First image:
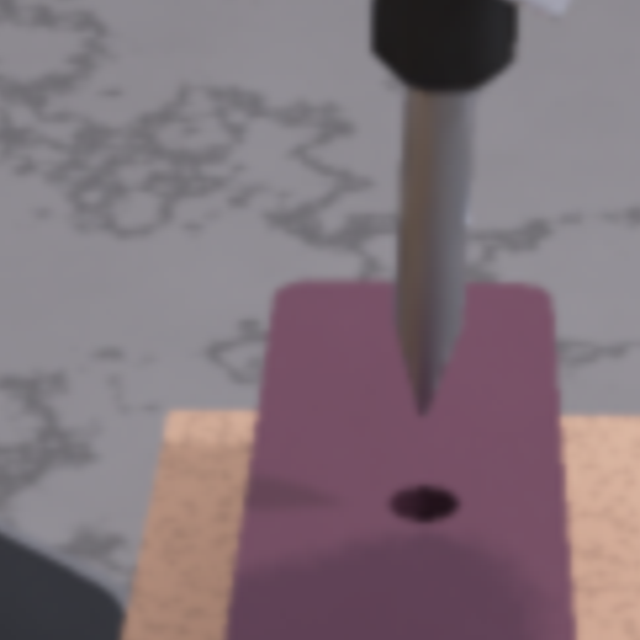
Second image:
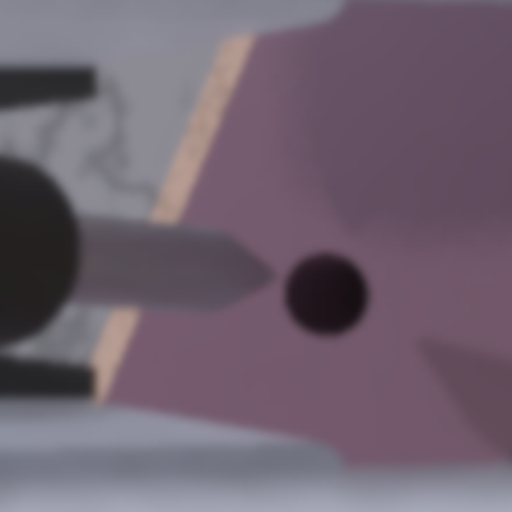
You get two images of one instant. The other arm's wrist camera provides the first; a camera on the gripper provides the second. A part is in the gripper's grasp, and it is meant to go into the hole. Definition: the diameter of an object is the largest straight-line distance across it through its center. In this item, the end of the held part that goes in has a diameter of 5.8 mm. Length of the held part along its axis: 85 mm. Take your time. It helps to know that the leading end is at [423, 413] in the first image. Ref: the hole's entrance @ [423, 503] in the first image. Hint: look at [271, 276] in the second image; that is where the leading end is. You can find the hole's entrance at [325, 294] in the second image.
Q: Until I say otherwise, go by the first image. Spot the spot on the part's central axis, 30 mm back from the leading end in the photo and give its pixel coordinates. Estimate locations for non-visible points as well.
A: [441, 77]
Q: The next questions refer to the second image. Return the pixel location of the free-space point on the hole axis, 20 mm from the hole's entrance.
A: [187, 300]
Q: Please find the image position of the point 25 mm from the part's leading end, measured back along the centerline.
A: [65, 257]
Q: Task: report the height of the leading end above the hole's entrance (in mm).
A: 10 mm
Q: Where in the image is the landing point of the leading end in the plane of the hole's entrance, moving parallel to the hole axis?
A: [335, 274]
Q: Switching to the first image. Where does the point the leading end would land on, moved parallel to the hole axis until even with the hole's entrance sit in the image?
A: [423, 513]
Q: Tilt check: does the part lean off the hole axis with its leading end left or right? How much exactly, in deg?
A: Left, 3°
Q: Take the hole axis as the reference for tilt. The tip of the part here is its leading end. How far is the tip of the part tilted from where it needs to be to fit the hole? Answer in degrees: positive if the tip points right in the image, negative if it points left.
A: -3°
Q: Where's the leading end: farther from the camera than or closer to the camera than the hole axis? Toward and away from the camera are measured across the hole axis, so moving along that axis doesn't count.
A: Closer
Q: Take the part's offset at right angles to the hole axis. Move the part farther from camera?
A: Yes
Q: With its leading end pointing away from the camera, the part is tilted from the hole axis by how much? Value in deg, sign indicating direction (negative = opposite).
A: 2
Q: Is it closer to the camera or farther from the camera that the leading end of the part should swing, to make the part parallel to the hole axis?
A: Closer
